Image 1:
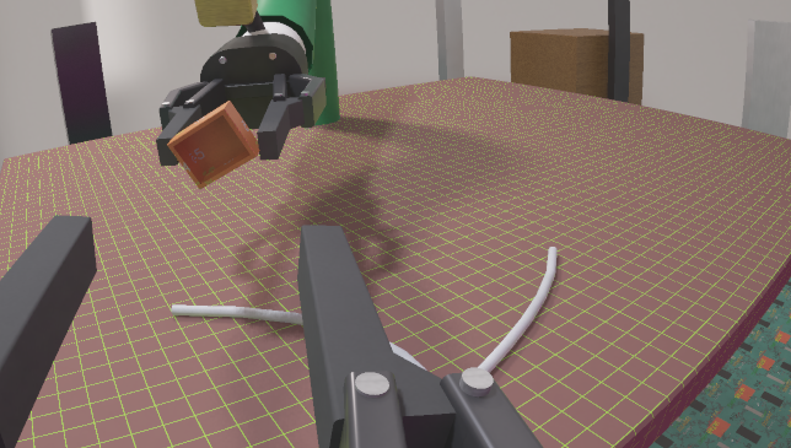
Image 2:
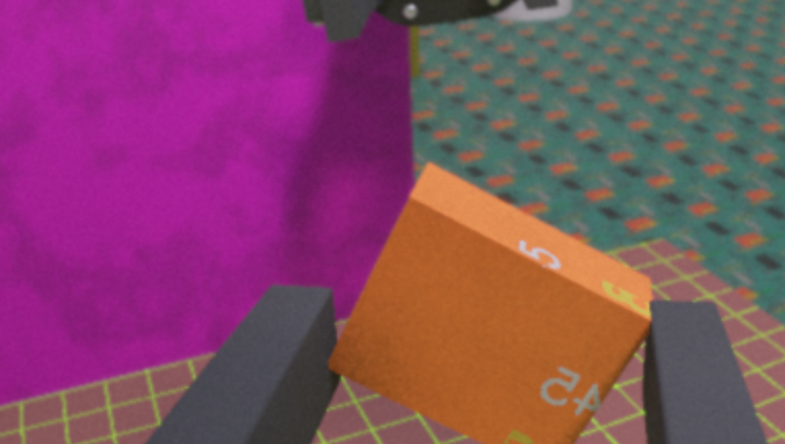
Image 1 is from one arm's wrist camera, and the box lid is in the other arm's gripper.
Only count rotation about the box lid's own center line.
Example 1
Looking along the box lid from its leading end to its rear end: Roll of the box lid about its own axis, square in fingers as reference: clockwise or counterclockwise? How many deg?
27° counterclockwise

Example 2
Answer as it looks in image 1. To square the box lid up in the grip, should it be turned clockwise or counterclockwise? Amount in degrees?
27° clockwise

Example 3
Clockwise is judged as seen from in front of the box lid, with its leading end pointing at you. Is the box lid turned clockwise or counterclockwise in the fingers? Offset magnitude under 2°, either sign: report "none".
Counterclockwise
